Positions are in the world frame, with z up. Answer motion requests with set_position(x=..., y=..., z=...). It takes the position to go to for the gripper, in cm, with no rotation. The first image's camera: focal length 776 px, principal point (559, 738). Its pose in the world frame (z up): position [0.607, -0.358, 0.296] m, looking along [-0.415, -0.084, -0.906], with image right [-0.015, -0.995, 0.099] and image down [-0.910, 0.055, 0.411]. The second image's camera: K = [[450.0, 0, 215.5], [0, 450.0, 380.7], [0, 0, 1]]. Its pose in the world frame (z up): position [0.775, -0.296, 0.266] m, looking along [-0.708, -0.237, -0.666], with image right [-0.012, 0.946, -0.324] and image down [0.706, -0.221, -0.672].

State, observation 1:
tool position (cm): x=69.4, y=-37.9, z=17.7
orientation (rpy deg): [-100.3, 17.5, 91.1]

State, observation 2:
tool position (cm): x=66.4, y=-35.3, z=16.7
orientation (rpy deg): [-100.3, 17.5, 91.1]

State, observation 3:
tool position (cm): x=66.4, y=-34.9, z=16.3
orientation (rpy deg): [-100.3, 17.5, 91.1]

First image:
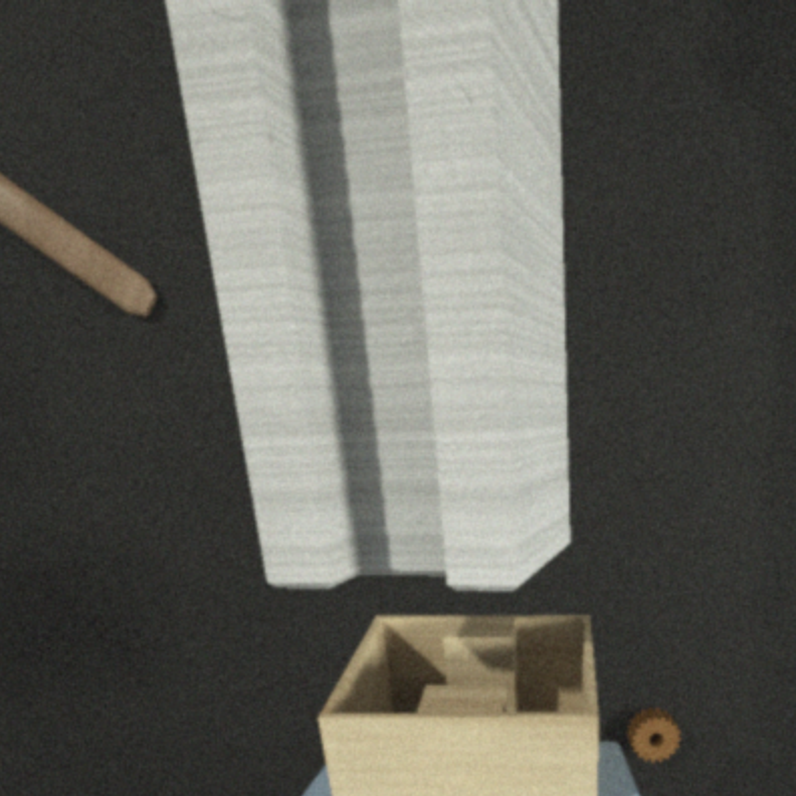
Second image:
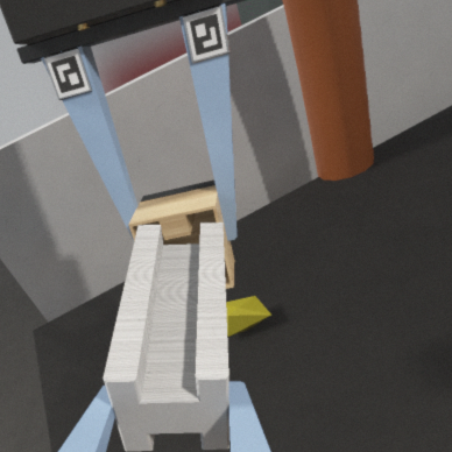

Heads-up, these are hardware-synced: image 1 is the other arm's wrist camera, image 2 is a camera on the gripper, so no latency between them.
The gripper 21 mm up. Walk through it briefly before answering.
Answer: Now at x=66.4, y=-34.9, z=16.3
Move by x=0.0, y=0.0, z=2.1
x: 66.4 + 0.0 = 66.4
y: -34.9 + 0.0 = -34.9
z: 16.3 + 2.1 = 18.4
So: set_position(x=66.4, y=-34.9, z=18.4)

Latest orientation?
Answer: [-100.3, 17.5, 91.1]

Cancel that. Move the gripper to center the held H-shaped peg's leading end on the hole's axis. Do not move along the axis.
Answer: set_position(x=66.5, y=-35.4, z=15.7)
